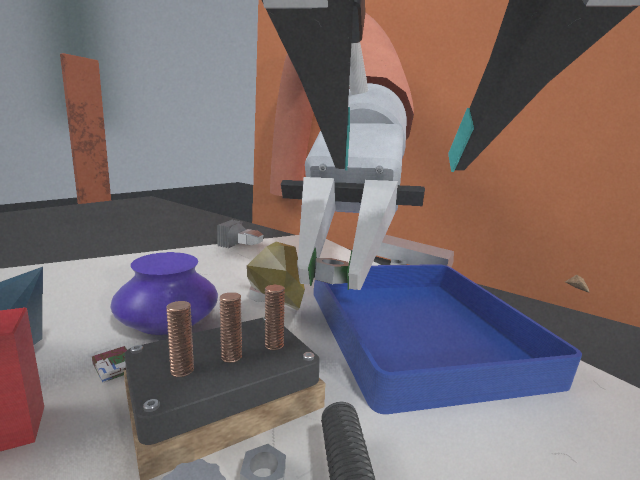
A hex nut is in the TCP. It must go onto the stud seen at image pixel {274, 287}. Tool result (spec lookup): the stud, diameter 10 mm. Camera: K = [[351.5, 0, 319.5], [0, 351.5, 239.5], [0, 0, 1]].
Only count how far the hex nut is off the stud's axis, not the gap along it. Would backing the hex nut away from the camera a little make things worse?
No
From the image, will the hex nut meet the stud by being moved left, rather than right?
Yes
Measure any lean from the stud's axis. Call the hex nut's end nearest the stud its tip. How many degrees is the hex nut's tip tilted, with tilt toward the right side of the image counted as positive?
-5°
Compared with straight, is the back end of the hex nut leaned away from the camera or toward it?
Away from the camera
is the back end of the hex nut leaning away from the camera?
yes
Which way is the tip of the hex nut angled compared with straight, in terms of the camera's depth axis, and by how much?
Toward the camera, 4°
